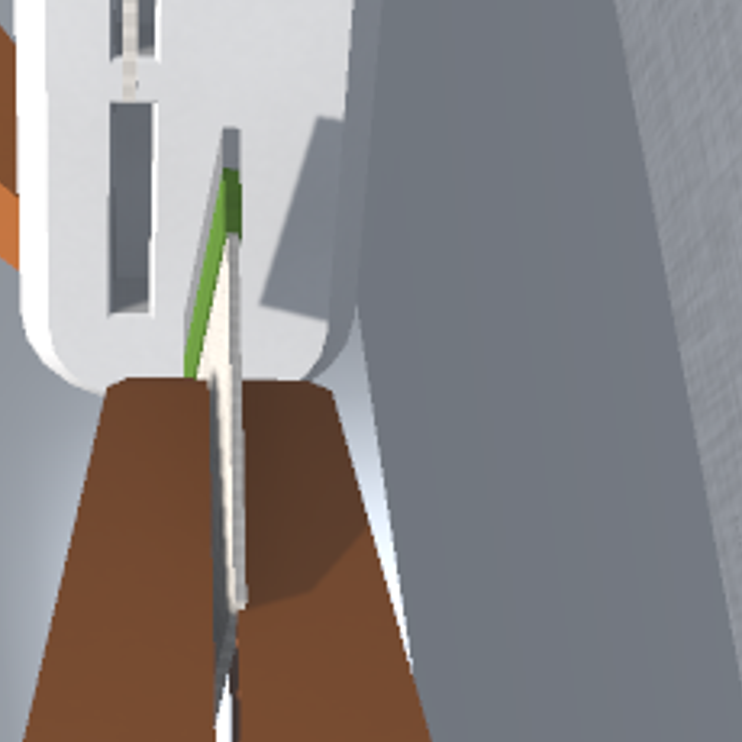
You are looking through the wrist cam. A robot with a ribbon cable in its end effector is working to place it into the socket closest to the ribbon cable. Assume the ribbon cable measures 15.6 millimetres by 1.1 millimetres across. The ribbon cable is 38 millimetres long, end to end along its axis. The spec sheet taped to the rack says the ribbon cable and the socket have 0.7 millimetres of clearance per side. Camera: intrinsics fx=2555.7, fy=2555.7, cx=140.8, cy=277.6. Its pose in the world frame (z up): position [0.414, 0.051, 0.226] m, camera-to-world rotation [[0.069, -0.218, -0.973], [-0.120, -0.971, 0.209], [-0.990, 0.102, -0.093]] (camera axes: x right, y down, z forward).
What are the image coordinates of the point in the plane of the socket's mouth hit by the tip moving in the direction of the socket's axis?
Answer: [210, 195]
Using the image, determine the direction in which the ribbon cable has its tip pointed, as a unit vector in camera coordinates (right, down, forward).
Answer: [0.02, -0.66, 0.75]
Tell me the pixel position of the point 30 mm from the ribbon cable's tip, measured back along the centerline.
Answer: [214, 580]
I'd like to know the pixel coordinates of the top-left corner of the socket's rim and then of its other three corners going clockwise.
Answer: [114, 105], [153, 106], [149, 315], [112, 315]
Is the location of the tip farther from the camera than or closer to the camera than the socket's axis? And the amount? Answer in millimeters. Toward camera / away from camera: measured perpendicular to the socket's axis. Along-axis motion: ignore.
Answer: closer, 1.5 mm
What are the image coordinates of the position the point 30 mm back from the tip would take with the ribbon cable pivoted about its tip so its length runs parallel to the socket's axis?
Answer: [215, 567]
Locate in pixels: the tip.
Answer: [211, 224]
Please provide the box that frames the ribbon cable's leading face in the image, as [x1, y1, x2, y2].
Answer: [184, 126, 239, 317]
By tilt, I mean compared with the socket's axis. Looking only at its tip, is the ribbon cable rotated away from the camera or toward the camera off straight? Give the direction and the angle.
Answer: Toward the camera, 2.0°
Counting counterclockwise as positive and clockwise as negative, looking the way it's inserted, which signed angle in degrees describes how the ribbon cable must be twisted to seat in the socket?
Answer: 7.2°
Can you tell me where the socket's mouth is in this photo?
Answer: [132, 214]
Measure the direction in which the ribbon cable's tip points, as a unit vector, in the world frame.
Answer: [-0.59, 0.79, -0.15]
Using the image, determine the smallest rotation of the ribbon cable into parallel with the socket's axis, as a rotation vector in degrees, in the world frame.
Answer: [0, 0, 2]
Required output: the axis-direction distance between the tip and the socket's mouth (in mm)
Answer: 3.0 mm
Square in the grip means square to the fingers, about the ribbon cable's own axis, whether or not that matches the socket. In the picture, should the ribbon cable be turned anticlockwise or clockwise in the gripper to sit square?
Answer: anticlockwise
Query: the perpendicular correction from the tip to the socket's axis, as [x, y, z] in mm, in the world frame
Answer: [-1.6, -0.3, 5.0]
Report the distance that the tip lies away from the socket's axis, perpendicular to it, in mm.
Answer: 5.2 mm
